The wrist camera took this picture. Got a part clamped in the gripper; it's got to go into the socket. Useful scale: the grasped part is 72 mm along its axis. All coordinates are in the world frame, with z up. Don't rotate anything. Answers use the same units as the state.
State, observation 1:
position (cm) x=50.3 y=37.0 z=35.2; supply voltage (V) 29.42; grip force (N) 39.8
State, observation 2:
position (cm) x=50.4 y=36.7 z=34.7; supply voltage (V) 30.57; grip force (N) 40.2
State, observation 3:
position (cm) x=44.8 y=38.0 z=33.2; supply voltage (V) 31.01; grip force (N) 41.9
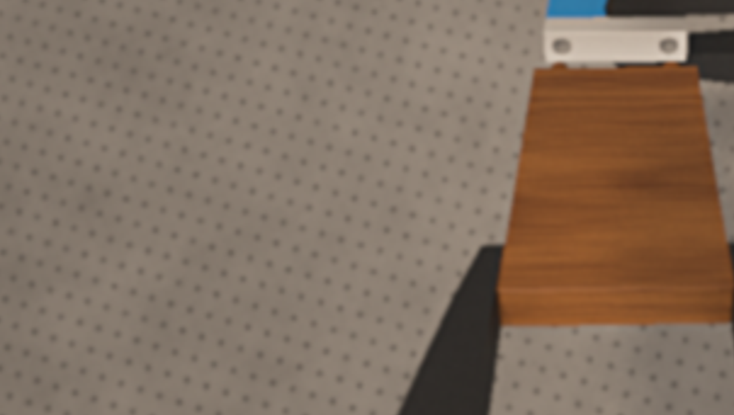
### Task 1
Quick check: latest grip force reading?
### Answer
41.9 N

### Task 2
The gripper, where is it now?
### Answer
x=44.8 y=38.0 z=33.2

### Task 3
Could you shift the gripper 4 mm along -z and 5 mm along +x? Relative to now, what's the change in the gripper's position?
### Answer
x=0.5 y=0.0 z=-0.4
